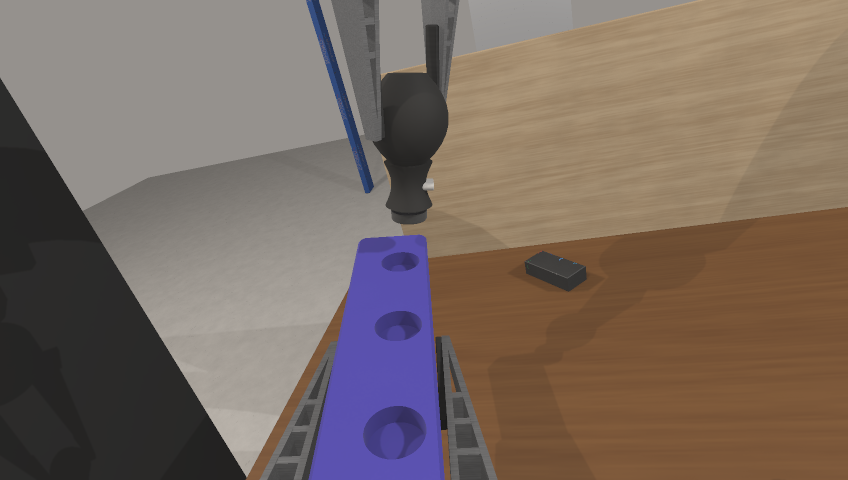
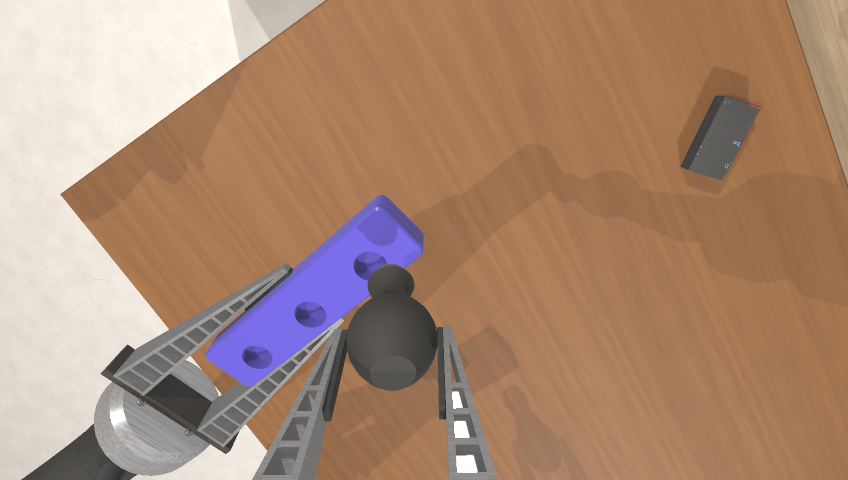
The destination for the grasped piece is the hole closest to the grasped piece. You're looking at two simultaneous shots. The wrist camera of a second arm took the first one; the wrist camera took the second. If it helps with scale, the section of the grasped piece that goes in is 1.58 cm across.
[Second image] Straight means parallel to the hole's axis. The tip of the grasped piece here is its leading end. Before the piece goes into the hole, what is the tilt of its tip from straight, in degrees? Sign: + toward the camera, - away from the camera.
-2°
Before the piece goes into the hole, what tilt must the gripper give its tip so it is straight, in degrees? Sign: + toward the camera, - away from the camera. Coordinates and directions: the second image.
+2°
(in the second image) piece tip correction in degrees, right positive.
5
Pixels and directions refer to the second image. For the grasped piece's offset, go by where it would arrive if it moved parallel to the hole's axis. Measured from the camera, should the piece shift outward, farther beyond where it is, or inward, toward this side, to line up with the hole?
Outward
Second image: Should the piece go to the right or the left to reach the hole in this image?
The left
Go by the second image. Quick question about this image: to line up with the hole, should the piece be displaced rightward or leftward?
It should be displaced leftward.
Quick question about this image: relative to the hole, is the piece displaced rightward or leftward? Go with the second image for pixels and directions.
It's displaced rightward.
